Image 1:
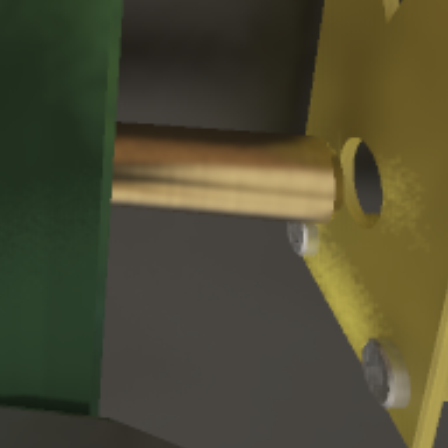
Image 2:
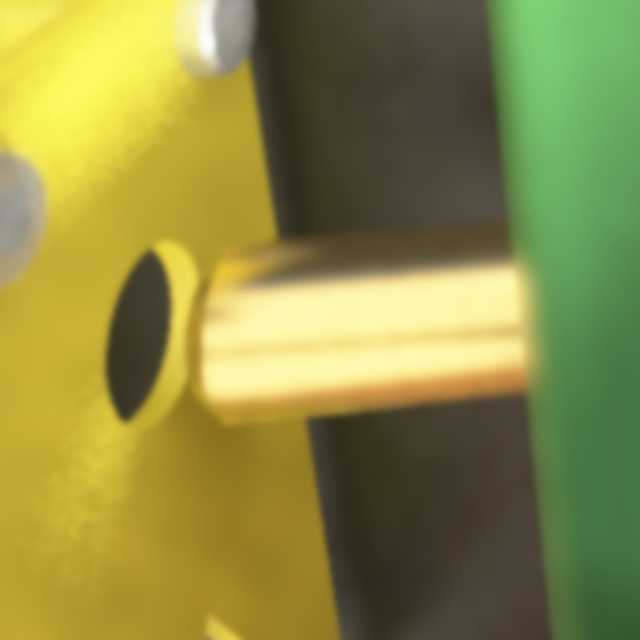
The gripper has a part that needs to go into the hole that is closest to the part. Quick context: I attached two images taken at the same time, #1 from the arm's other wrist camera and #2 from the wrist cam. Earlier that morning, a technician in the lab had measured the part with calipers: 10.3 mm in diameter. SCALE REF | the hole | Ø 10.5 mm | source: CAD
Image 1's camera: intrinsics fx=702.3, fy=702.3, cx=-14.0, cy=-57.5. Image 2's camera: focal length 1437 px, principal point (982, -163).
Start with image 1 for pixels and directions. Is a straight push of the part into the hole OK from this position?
Not yet. Tilt the part's rear end 3° toward the bottom of the picture and 6° nearer to the camera, pivoting on its tip. Then guide it straight in.
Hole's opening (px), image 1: (359, 182)
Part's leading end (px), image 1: (333, 181)
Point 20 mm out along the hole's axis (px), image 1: (192, 178)
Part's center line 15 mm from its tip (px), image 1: (205, 170)
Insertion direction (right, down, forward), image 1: [1.00, 0.01, -0.04]
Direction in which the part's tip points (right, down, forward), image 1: [0.99, 0.04, -0.15]
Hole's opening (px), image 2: (155, 333)
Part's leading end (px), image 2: (208, 334)
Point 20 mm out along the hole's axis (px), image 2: (497, 325)
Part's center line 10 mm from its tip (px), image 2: (385, 317)
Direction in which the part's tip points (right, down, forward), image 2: [-0.99, 0.05, -0.14]
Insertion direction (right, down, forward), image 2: [-1.00, 0.01, -0.04]
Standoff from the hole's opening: 3.1 mm
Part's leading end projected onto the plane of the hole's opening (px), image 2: (155, 335)
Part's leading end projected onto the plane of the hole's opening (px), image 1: (360, 181)
